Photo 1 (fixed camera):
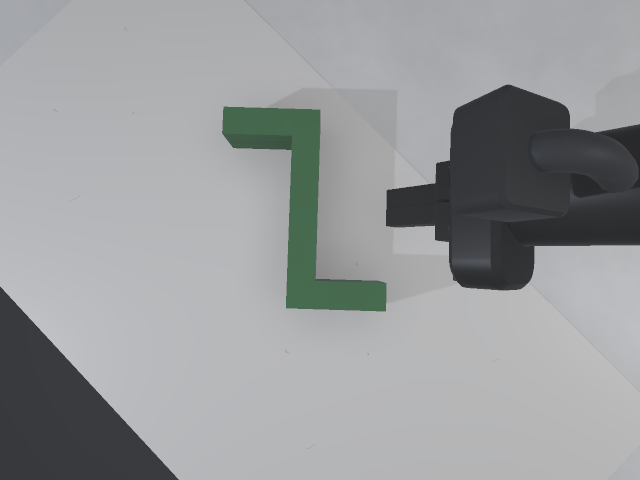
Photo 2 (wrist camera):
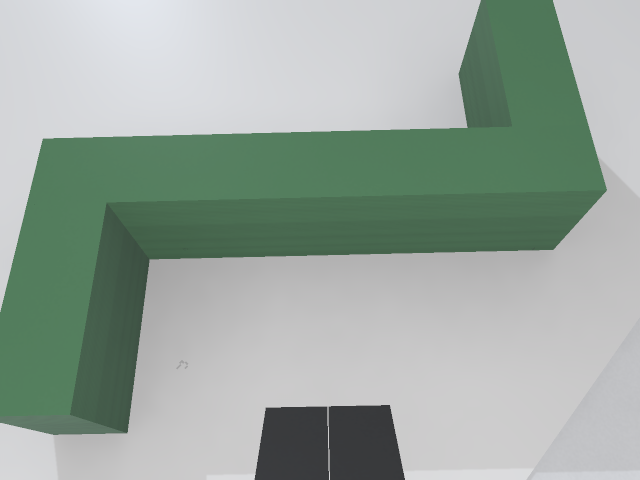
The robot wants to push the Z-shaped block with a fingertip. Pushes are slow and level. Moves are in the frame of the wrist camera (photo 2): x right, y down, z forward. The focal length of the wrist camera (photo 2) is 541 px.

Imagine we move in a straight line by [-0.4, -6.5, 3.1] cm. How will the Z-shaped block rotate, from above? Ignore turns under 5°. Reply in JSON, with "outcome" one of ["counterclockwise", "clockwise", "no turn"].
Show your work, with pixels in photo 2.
The push goes from [328, 429] to [310, 140].
In photo 2, it goes mostly up.
The center of mass is at [316, 198]. Projected to the push's height, it's at [315, 178].
The push's line passes through the center of mass.
Pushing up, through the center of mass, slides it with almost no turn.
Answer: {"outcome": "no turn"}
